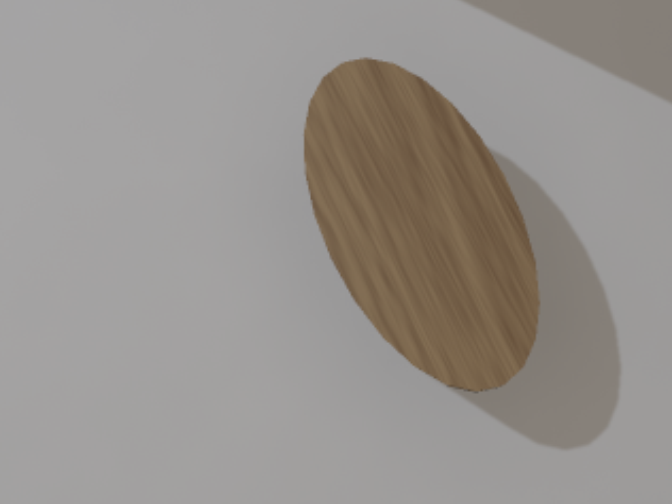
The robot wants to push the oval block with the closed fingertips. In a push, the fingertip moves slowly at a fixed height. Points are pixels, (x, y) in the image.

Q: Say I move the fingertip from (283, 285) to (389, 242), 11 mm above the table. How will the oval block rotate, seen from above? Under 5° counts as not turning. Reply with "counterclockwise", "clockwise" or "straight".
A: straight
